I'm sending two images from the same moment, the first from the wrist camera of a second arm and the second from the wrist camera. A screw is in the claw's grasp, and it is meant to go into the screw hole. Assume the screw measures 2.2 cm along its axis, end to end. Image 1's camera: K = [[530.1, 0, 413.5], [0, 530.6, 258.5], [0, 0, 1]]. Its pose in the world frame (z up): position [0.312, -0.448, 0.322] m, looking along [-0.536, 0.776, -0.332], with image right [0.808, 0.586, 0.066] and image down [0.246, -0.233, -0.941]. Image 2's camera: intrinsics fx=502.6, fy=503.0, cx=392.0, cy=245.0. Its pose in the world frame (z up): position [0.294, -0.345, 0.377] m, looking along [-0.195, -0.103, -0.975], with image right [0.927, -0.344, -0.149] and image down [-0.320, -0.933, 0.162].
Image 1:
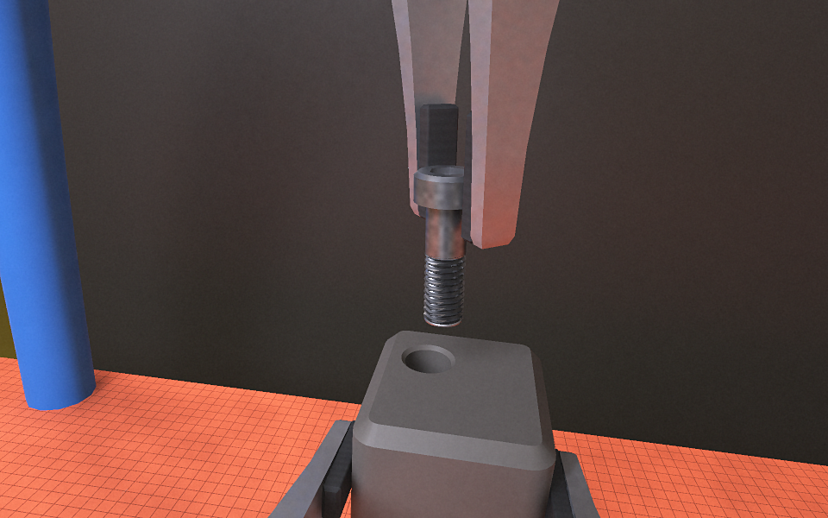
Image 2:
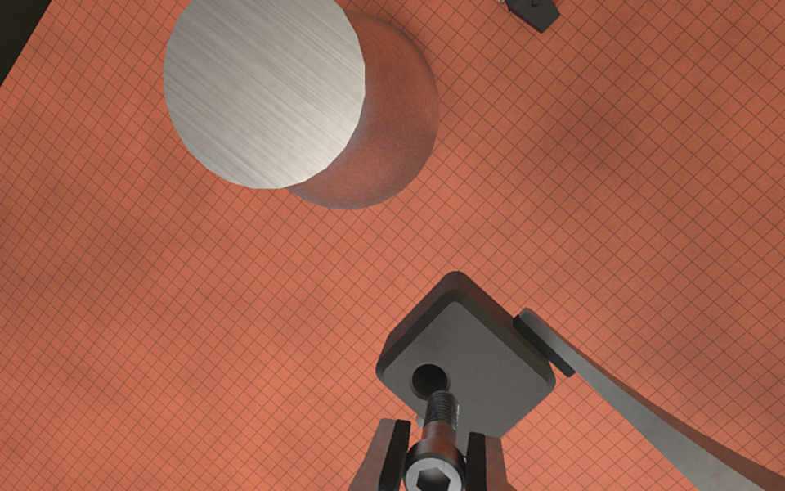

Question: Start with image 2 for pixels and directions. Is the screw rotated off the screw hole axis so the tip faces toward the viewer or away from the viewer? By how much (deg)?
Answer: 2.5° toward
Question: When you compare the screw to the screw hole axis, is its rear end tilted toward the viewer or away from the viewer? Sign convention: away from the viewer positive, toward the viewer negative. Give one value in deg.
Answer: +2.5
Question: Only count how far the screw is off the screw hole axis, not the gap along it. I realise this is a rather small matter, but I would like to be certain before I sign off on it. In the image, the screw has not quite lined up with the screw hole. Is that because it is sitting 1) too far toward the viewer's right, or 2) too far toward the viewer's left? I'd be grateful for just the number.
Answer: 1
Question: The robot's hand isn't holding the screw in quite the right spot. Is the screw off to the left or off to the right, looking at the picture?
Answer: It's off to the right.
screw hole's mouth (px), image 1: (428, 358)
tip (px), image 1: (443, 319)
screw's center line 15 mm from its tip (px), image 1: (446, 222)
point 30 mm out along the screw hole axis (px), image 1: (443, 171)
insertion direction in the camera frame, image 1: [-0.06, 0.93, 0.35]
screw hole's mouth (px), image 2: (429, 381)
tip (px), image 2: (443, 403)
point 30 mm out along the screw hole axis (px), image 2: (416, 471)
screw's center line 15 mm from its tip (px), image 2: (437, 452)
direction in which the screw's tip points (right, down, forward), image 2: [0.16, -0.22, 0.96]
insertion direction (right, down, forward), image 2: [0.13, -0.18, 0.97]
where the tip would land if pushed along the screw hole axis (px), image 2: (444, 383)
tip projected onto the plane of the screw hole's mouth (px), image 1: (438, 368)
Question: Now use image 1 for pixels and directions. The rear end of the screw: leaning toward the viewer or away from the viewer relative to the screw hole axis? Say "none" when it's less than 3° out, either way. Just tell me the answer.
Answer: none
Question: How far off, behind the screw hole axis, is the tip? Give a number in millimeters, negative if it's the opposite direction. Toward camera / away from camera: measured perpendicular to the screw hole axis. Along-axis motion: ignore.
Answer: -2.6
